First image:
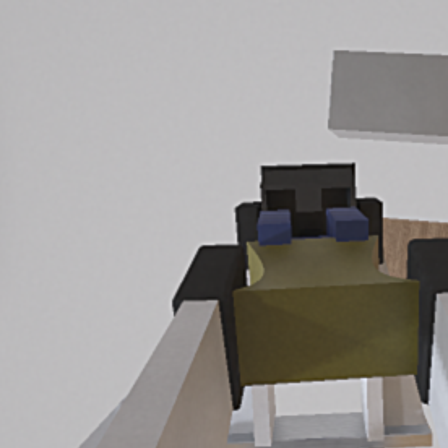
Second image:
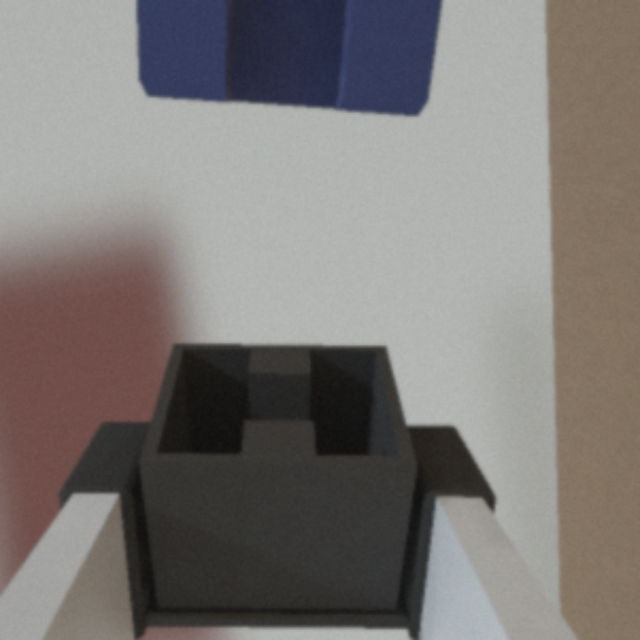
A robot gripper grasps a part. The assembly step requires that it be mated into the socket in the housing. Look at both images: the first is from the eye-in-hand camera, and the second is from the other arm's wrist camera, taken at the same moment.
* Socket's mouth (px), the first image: (310, 229)
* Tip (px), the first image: (310, 254)
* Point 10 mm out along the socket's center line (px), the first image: (310, 239)
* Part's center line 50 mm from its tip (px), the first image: (323, 309)
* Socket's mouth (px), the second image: (279, 395)
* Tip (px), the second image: (283, 105)
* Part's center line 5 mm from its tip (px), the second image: (286, 46)
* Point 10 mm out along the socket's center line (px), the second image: (280, 319)
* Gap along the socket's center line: 32 mm
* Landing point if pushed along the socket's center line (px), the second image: (280, 385)
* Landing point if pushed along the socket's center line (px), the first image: (310, 221)
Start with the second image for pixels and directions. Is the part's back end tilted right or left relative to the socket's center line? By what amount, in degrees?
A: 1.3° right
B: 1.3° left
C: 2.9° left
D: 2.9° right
D
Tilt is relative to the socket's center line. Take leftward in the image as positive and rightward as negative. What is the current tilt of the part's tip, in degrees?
2.9°
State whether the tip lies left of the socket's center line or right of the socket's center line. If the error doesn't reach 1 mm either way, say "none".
none
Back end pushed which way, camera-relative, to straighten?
Toward the camera.
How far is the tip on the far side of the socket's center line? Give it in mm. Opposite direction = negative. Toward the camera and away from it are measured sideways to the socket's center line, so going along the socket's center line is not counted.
3
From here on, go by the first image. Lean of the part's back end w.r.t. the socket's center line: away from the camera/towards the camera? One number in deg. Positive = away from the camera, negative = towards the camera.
-7.7
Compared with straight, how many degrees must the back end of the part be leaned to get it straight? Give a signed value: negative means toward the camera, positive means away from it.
+7.7°
